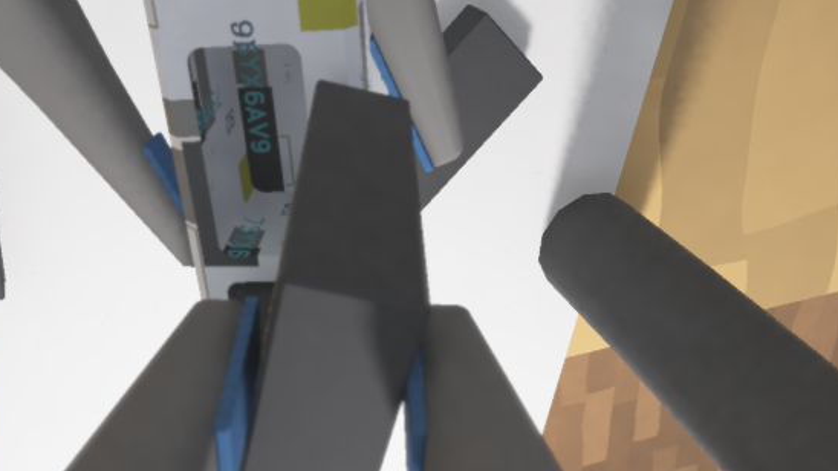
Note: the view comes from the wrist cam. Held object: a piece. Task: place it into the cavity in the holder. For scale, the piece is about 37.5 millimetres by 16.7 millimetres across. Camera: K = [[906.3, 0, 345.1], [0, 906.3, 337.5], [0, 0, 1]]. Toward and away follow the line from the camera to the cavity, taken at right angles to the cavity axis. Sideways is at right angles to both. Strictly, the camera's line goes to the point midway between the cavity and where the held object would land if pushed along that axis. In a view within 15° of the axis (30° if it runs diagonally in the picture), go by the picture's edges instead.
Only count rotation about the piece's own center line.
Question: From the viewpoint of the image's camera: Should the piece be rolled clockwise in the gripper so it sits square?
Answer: no
